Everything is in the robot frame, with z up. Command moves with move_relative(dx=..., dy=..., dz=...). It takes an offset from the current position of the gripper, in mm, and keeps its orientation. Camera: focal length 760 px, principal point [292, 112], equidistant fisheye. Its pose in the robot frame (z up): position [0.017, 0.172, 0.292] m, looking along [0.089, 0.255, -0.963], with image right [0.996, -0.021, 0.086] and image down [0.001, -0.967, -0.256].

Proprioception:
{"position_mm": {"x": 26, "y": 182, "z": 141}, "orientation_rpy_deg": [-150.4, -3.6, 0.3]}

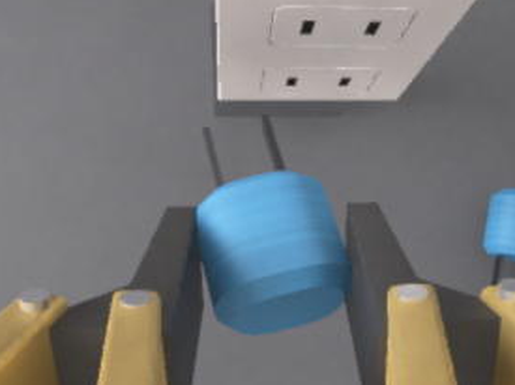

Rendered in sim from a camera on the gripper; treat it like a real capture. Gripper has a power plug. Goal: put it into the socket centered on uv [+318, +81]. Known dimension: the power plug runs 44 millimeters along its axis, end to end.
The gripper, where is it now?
{"x": 26, "y": 182, "z": 141}
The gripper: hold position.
move_relative(dx=0, dy=0, dz=0)
